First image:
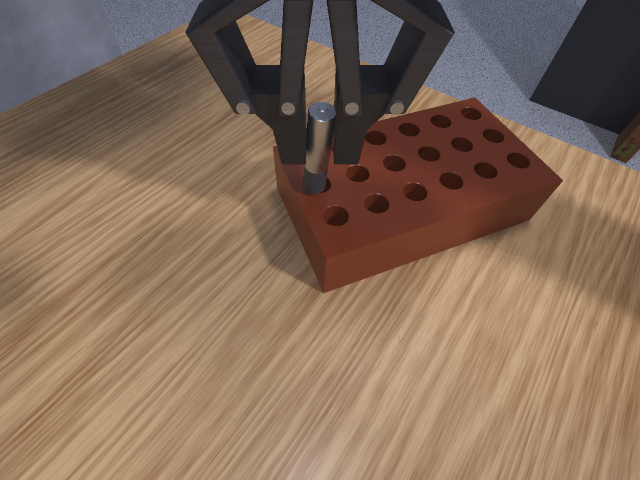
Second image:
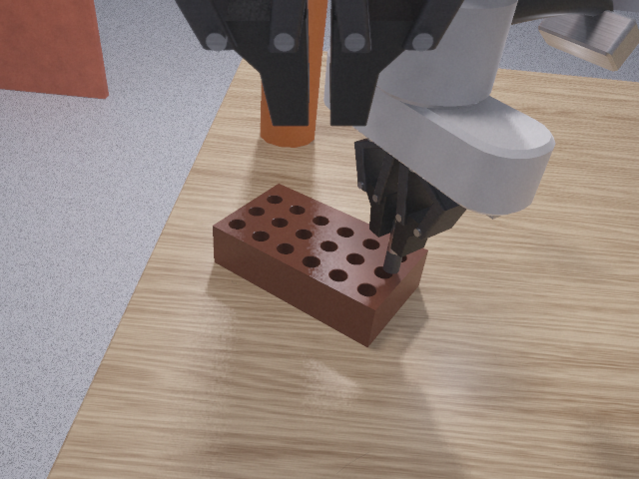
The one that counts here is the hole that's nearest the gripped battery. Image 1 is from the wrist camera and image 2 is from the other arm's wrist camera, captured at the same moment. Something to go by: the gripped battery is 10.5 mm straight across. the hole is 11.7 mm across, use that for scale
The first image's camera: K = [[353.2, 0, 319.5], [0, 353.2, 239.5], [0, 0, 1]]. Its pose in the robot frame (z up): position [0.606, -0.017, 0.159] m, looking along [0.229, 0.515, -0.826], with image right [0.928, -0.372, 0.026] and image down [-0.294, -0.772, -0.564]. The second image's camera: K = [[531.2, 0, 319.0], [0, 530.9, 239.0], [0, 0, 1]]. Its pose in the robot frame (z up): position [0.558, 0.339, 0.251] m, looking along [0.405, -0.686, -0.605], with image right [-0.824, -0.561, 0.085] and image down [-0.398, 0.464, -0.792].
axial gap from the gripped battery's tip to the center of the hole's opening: 3 mm
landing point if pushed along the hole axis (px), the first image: (313, 189)

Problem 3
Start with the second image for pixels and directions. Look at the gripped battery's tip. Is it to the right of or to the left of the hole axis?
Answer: right
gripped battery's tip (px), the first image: (314, 185)
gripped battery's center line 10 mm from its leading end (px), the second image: (393, 256)
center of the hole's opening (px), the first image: (318, 183)
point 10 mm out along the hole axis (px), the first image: (319, 168)

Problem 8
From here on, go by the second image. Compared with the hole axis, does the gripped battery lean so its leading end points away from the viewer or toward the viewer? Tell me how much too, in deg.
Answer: toward, 6 degrees

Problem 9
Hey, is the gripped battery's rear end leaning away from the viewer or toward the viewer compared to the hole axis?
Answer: away
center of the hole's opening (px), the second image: (383, 272)
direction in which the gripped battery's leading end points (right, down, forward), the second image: [-0.12, 0.84, 0.52]
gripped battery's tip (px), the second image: (390, 269)

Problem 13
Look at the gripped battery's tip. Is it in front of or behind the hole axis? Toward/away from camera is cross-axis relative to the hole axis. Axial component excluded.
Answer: behind

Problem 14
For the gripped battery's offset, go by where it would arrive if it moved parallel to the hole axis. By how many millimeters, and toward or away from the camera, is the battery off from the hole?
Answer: 1 mm away from the camera.
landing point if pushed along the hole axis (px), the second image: (390, 272)

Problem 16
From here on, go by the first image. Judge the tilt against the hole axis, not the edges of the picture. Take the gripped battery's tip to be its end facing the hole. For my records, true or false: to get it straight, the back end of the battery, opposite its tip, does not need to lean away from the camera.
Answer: False

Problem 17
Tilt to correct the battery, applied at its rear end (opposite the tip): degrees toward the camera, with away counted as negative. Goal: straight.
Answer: -5°
